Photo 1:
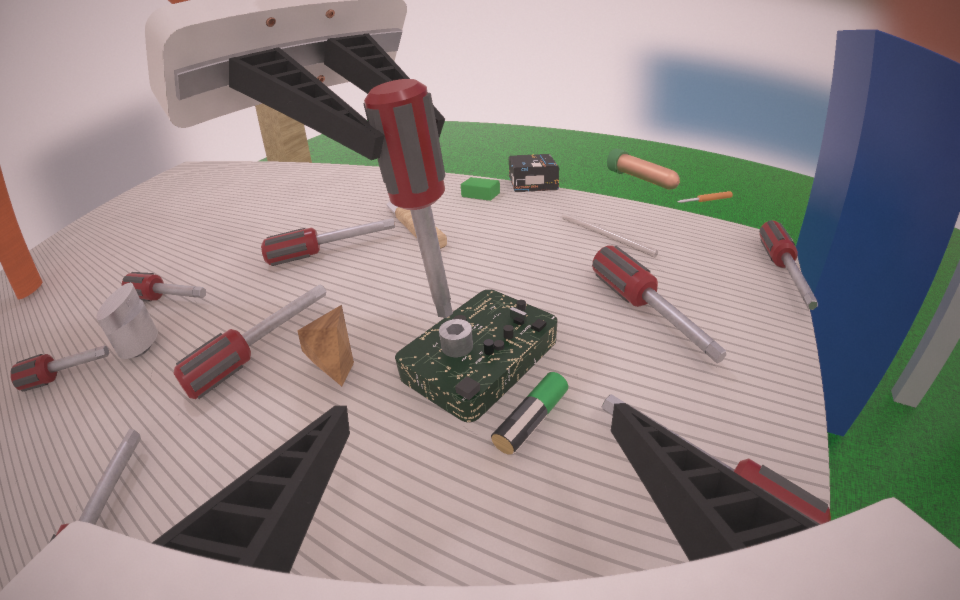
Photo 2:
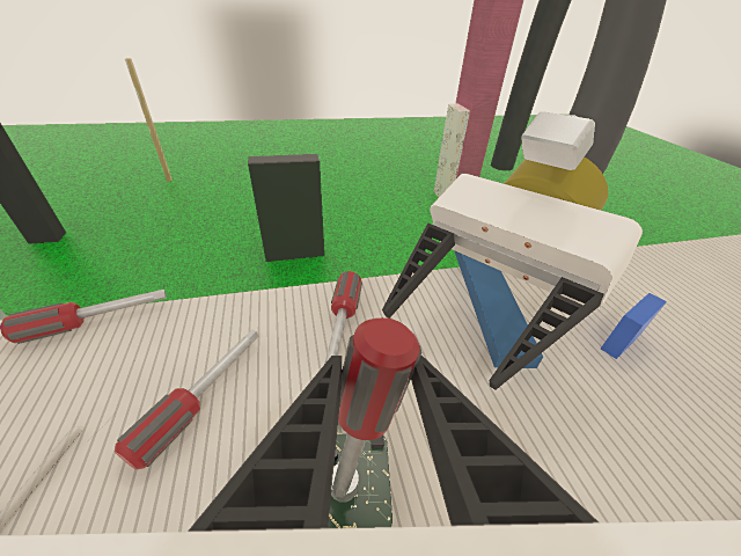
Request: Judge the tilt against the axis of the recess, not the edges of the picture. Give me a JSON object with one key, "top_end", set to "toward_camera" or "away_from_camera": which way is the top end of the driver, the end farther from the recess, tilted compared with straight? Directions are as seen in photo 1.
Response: {"top_end": "toward_camera"}
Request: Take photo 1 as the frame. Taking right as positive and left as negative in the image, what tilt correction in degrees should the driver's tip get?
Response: -4°
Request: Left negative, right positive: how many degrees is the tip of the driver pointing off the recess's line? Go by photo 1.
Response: 4°
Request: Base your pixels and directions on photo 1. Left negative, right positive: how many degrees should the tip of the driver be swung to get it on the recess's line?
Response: -4°
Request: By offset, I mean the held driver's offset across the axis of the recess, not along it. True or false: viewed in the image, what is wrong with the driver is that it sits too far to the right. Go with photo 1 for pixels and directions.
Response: False
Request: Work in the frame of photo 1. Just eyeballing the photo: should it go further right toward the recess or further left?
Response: It should go further right.
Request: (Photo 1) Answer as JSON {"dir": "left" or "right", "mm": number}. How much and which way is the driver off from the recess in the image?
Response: {"dir": "left", "mm": 4.4}
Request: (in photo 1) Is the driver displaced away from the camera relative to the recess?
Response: Yes
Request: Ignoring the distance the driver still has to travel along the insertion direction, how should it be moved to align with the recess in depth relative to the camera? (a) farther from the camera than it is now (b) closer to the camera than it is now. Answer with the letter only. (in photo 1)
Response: b
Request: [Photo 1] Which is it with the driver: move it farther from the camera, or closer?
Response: Move it closer to the camera, 7.4 mm.
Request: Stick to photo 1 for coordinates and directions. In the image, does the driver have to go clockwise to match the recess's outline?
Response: No.
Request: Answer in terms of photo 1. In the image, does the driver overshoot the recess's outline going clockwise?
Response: Yes.
